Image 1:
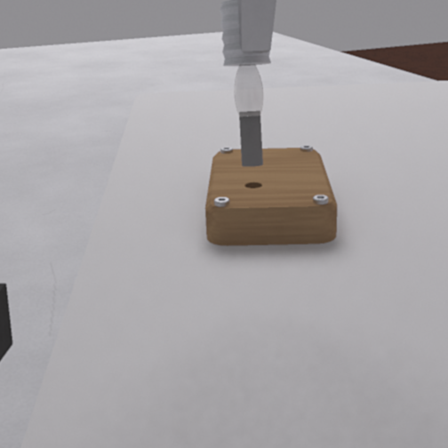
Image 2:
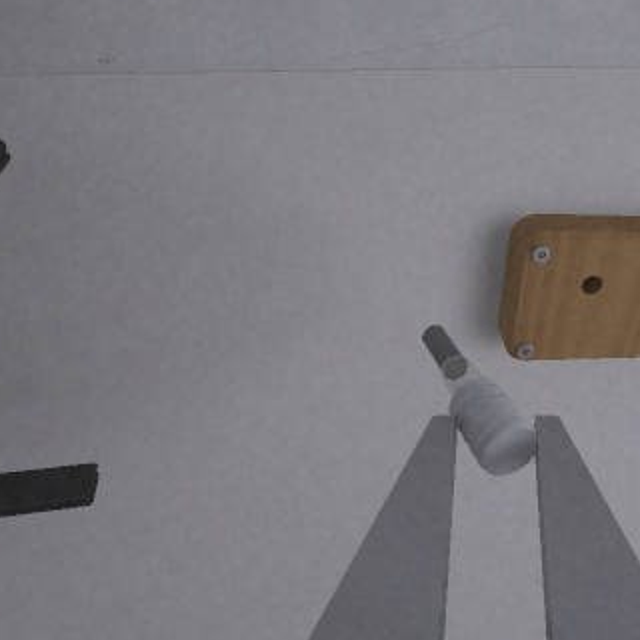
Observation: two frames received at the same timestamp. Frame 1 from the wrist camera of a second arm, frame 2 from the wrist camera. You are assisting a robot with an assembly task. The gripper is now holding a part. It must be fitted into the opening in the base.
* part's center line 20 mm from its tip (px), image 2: (466, 385)
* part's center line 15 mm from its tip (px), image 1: (249, 107)
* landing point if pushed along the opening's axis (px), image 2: (423, 285)
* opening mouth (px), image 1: (253, 185)
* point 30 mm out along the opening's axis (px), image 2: (631, 349)
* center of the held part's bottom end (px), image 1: (252, 165)
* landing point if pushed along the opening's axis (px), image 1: (254, 244)
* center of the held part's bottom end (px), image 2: (433, 334)
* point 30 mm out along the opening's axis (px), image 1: (251, 97)
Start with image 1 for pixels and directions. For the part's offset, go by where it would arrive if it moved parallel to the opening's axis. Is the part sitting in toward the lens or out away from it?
in
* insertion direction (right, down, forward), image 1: [0.02, 0.93, 0.37]
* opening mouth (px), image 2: (591, 285)
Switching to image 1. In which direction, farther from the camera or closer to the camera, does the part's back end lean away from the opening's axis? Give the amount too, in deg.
13° farther
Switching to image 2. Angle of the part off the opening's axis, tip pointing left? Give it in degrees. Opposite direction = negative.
+13
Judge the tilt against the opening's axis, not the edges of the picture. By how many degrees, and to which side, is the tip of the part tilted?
13° to the left
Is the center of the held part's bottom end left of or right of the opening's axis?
left
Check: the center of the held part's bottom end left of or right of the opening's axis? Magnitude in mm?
41 mm left
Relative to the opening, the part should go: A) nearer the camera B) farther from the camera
B
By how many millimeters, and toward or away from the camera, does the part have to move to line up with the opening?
21 mm away from the camera.
